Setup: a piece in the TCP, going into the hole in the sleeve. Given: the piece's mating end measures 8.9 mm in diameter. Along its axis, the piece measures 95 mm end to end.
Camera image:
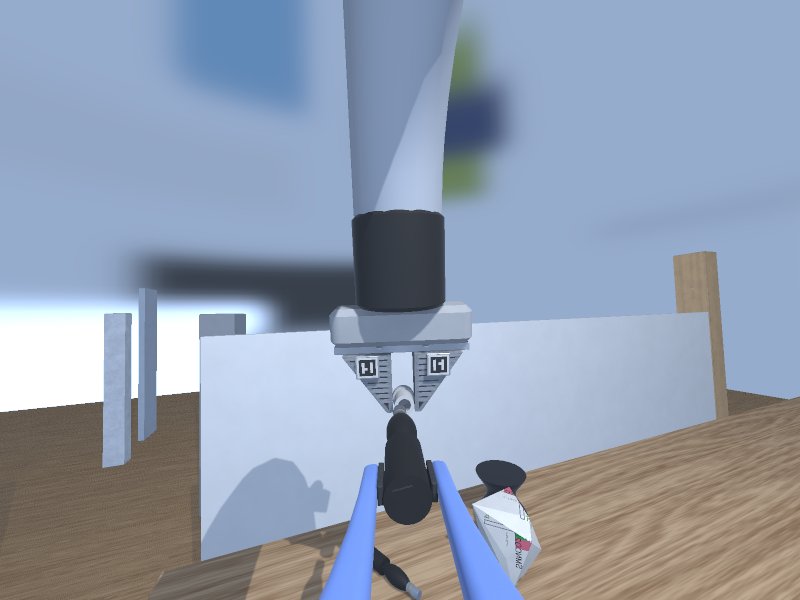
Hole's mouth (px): [404, 405]
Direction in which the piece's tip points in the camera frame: [-0.03, 0.02, 1.00]
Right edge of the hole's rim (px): [410, 404]

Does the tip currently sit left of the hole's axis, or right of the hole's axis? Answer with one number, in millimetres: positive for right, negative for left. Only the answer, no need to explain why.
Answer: -4.0
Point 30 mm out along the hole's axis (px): [406, 421]
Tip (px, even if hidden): [399, 410]
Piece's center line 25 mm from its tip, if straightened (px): [400, 425]
